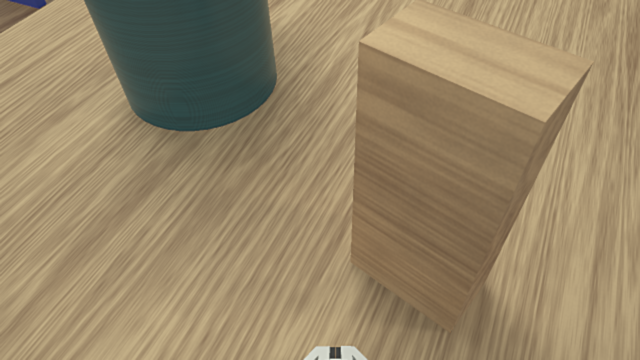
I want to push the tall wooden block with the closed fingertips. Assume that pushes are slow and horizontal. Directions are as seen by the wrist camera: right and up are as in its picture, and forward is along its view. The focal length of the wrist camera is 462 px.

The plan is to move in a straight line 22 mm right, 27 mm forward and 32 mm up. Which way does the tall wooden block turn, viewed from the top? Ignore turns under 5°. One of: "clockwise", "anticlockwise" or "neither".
clockwise
